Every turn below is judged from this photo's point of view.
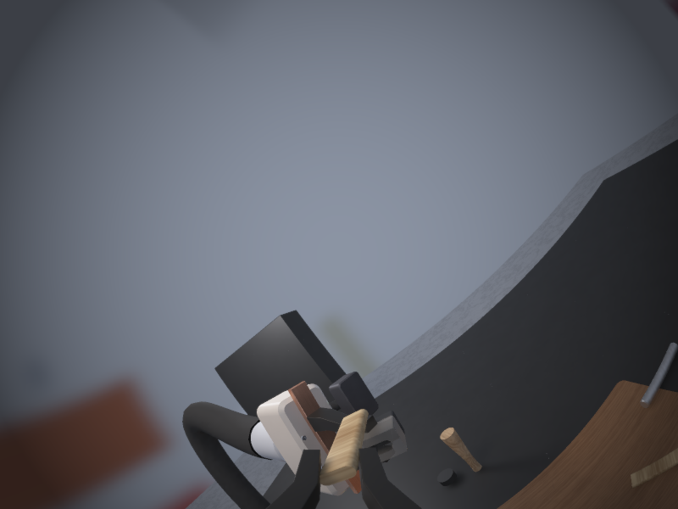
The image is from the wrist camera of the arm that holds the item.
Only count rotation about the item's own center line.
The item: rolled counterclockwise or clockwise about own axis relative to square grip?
counterclockwise
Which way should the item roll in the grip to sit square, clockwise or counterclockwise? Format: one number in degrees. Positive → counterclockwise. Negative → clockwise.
-30.0
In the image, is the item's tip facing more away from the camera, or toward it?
away
